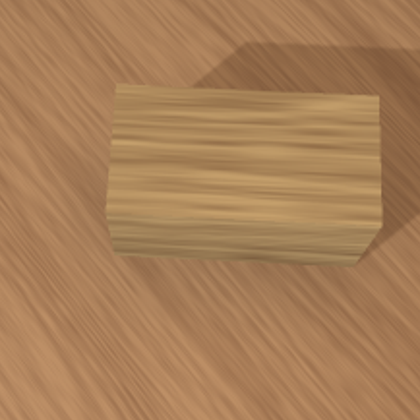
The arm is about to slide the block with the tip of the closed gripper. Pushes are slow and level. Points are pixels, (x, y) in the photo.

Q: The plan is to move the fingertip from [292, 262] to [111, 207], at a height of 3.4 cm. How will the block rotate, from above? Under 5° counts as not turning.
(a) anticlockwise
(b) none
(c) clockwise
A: c

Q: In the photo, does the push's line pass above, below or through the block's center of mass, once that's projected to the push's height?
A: Below it

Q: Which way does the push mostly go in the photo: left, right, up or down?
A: left
